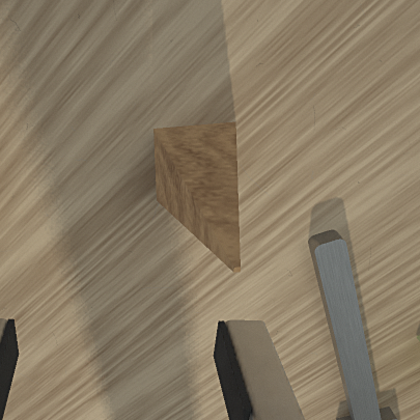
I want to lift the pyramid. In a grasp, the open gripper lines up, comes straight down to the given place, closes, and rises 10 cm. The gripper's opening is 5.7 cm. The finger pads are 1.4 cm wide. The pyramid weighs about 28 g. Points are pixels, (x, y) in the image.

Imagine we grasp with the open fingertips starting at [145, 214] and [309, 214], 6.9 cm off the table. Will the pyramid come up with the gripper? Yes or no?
Yes
